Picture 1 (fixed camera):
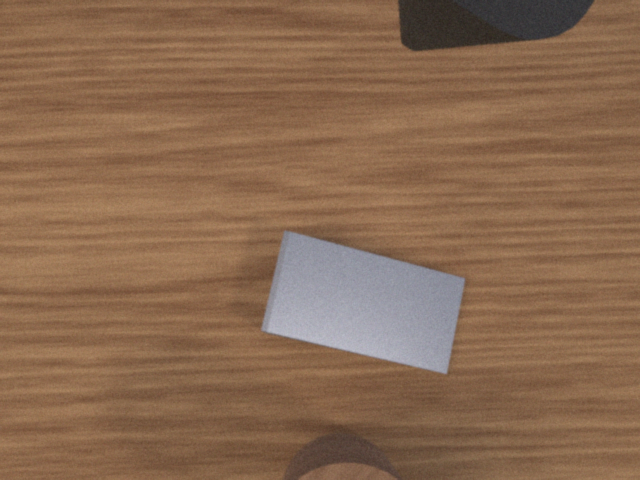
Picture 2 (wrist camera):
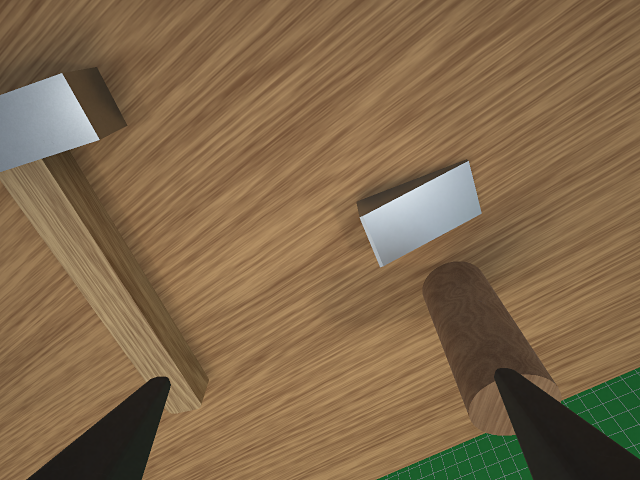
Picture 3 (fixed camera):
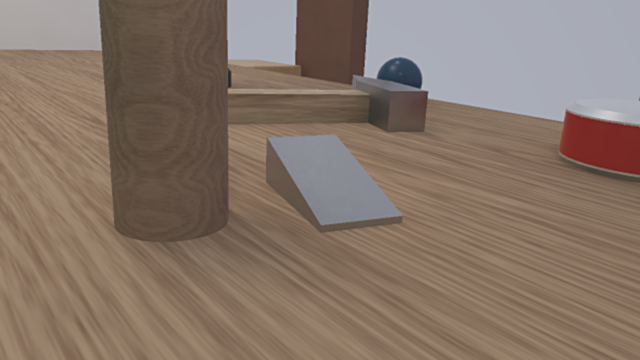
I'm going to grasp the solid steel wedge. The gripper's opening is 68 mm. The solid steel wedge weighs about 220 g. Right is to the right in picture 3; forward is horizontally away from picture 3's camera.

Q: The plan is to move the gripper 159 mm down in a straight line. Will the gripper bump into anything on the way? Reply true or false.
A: true
